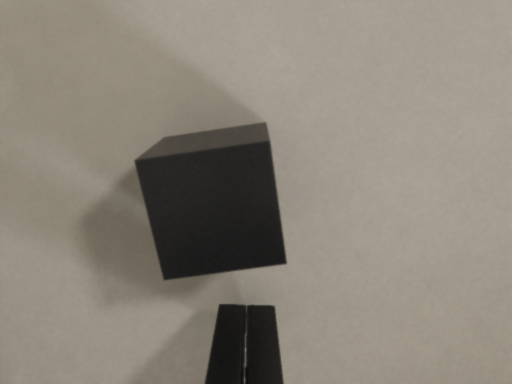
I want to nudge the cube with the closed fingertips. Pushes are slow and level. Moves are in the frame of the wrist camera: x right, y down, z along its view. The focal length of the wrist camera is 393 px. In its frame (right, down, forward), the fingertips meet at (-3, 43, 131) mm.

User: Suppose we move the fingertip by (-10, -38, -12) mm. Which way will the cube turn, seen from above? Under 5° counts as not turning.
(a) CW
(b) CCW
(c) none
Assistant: a

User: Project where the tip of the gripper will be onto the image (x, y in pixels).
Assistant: (212, 208)

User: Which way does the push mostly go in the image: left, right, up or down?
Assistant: up

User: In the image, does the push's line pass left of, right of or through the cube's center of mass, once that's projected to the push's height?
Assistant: Left of it

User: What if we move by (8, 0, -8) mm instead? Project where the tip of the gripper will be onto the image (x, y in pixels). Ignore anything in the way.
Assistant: (271, 331)

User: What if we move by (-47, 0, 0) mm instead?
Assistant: (105, 322)
